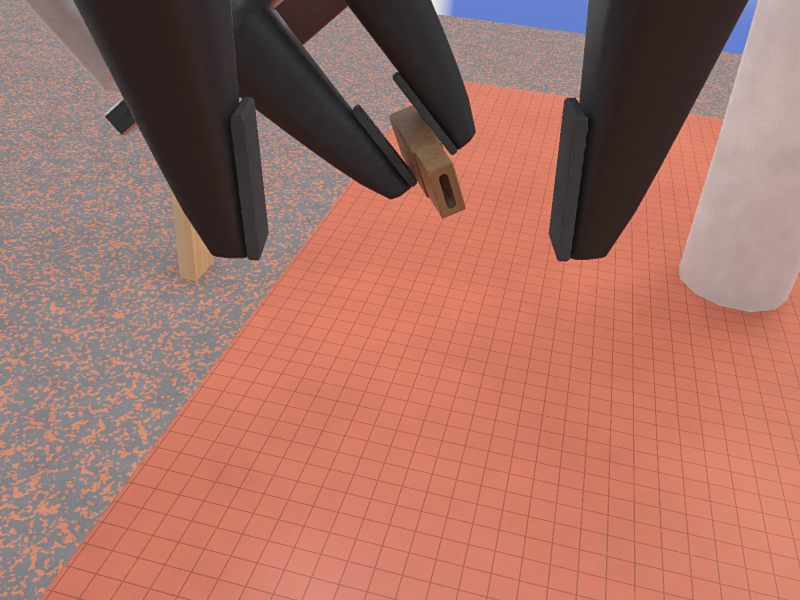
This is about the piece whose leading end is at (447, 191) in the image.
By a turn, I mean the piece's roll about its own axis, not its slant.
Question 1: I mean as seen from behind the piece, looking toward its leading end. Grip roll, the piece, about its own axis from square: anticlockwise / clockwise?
Anticlockwise

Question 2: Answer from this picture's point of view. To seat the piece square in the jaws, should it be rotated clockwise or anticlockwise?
Anticlockwise
